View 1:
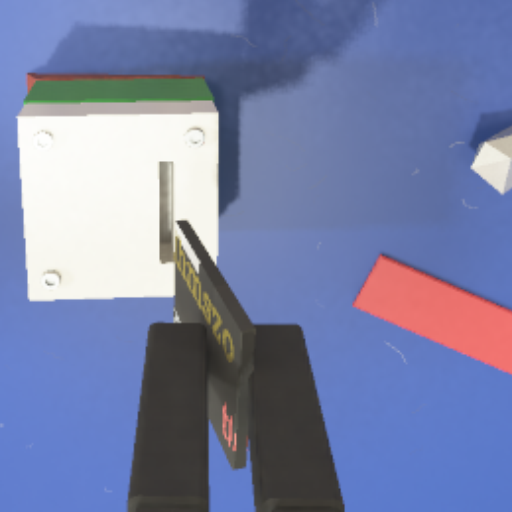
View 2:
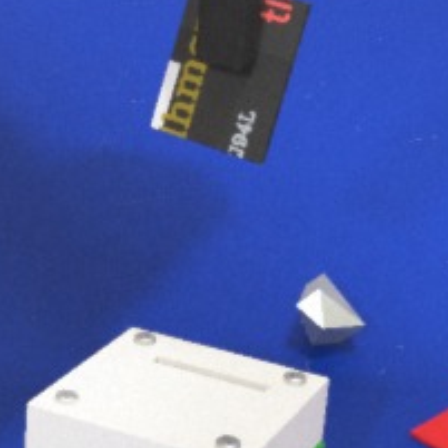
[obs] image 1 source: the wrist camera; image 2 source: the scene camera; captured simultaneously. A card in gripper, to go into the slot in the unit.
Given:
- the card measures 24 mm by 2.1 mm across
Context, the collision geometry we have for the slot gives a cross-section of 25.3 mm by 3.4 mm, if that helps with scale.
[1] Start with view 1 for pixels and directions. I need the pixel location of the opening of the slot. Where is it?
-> (166, 213)

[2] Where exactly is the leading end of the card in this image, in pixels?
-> (179, 280)

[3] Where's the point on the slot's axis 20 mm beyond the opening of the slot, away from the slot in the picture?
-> (171, 246)

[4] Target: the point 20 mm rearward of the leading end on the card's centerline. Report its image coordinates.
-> (216, 350)

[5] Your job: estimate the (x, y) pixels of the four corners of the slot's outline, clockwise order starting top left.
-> (158, 161), (173, 161), (174, 263), (160, 263)

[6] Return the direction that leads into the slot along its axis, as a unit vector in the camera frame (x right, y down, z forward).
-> [-0.06, -0.28, 0.96]

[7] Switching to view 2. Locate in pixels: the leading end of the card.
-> (206, 145)

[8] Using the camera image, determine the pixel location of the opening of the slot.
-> (210, 373)

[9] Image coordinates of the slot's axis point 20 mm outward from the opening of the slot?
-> (219, 282)

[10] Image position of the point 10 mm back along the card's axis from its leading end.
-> (221, 96)

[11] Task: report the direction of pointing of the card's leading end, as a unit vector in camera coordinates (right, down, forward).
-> [-0.27, 0.94, 0.19]

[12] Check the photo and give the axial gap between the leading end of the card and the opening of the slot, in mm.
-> 48

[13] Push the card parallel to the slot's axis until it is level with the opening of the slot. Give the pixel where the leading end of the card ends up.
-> (187, 367)

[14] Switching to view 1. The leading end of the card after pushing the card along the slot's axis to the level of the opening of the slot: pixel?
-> (166, 192)

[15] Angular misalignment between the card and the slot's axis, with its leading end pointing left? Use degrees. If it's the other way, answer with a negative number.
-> 11

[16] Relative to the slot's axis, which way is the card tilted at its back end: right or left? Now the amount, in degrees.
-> 11° right

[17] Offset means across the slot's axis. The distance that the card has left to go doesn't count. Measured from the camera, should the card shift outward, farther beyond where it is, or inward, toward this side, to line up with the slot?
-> Outward

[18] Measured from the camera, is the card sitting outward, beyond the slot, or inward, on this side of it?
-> Inward

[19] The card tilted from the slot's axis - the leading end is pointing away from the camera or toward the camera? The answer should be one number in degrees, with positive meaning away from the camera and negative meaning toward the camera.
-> -9

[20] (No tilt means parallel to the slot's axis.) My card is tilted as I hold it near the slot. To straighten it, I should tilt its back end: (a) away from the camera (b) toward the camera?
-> b
